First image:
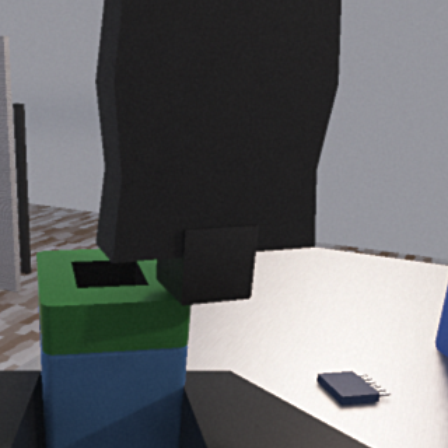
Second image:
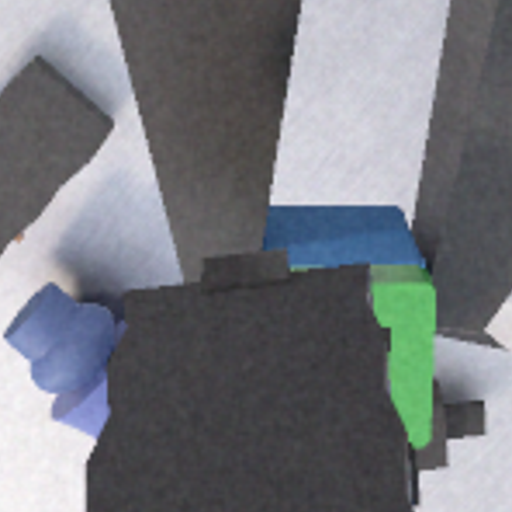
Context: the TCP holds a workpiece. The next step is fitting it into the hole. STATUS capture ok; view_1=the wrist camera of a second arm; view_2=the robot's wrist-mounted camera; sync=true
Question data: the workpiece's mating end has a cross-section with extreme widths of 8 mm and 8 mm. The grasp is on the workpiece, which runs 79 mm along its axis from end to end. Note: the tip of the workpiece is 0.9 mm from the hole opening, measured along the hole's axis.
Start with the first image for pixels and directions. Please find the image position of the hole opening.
(108, 272)
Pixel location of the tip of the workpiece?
(201, 290)
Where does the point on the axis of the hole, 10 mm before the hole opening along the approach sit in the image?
(109, 192)
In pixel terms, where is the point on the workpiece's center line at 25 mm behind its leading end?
(218, 44)
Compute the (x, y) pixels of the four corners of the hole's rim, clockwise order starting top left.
(70, 261), (135, 259), (149, 285), (76, 288)
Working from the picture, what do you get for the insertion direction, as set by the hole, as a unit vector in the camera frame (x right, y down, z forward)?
[-0.02, 0.91, 0.42]
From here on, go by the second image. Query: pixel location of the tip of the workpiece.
(250, 291)
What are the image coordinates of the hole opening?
(346, 368)
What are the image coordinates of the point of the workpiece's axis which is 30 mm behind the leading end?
(251, 437)
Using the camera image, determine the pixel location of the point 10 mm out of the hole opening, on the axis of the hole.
(353, 408)
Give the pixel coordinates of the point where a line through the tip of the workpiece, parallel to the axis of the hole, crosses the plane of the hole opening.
(250, 288)
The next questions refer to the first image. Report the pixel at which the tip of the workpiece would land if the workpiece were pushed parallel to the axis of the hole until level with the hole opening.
(200, 297)
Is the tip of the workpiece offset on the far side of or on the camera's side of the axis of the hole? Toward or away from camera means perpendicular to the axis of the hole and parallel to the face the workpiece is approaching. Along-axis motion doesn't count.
camera's side
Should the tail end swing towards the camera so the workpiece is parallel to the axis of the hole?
yes
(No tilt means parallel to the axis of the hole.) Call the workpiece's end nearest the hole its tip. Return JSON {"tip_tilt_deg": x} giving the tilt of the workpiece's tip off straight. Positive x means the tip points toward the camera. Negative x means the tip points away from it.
{"tip_tilt_deg": 4}
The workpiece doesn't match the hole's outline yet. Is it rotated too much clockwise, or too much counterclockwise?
It's rotated too much counterclockwise.
